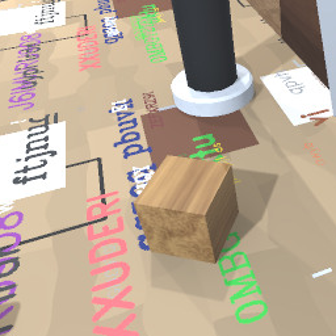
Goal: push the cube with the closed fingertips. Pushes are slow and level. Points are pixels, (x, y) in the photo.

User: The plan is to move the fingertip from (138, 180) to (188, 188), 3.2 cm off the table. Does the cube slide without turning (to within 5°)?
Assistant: No.
